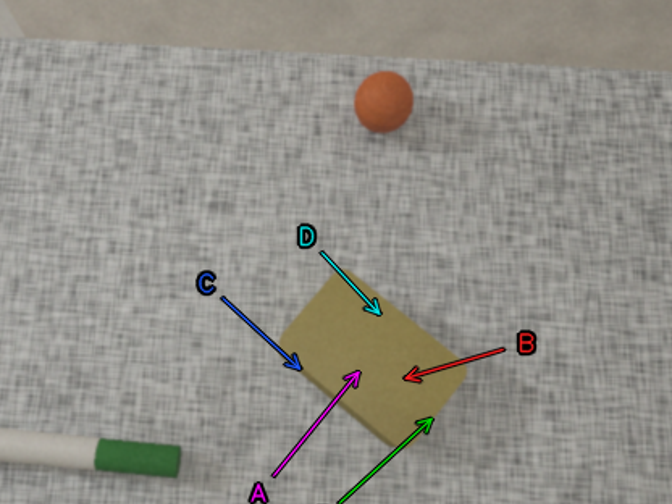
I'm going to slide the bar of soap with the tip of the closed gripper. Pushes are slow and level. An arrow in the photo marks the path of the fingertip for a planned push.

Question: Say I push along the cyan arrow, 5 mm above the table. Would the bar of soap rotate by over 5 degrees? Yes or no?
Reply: Yes
